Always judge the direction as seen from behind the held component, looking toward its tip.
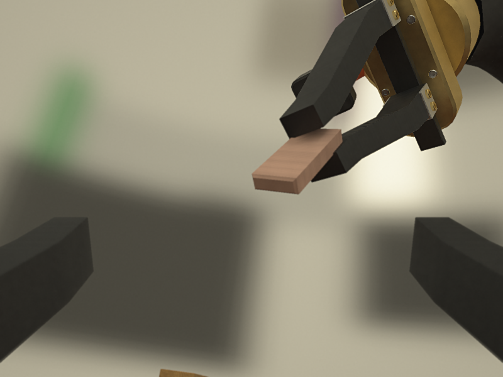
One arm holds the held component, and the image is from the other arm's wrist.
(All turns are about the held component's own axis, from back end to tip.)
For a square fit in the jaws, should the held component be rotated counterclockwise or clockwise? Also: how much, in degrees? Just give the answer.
Clockwise, 21 degrees

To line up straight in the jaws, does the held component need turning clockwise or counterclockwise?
Clockwise
